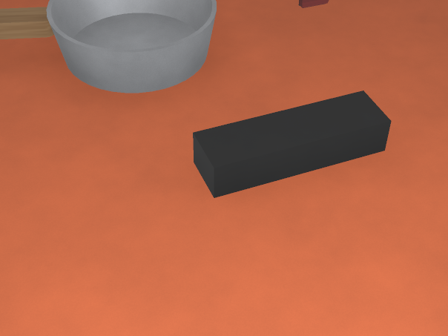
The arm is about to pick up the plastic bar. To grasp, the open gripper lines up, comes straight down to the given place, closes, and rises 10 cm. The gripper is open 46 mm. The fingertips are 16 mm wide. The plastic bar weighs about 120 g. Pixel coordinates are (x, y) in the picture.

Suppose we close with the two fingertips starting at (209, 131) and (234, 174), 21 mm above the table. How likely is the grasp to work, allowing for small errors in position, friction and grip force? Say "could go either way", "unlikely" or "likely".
likely
